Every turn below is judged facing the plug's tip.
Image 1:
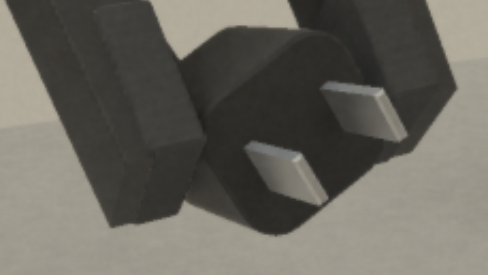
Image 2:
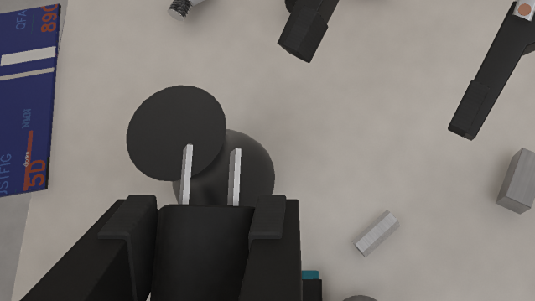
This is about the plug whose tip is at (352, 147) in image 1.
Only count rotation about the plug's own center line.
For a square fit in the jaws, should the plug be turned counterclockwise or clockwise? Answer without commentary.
clockwise

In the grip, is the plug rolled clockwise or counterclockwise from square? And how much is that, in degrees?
counterclockwise, 23°
